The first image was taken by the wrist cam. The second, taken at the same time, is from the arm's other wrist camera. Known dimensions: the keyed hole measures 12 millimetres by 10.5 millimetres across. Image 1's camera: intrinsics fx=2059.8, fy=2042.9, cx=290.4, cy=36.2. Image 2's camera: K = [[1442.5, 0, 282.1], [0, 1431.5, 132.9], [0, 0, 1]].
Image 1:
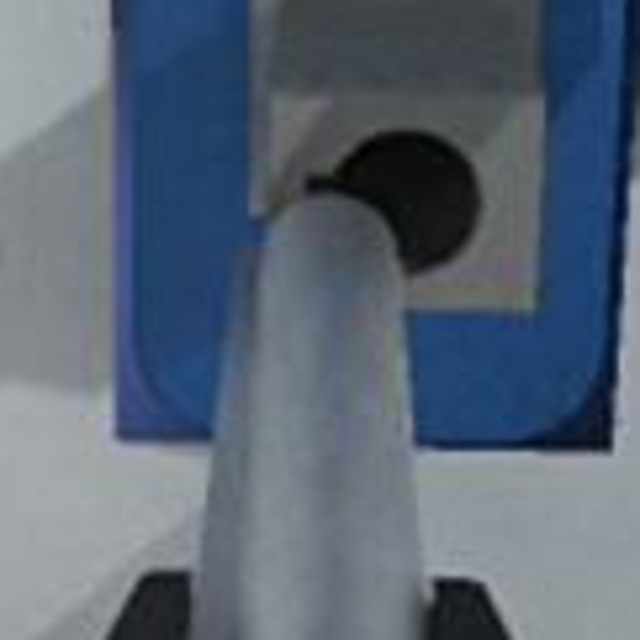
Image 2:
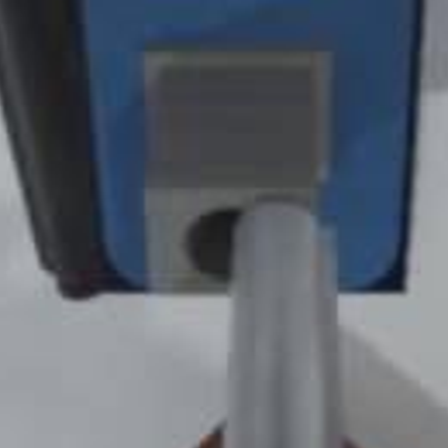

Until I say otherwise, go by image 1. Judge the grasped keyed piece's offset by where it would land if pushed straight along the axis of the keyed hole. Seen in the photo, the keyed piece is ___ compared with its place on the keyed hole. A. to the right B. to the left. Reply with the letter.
B
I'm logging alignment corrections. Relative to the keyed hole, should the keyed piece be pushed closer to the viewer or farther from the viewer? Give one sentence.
It should be pushed closer to the viewer.
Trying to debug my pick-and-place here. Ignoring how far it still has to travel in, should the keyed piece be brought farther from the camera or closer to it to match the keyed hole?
Closer
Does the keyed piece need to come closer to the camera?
Yes.
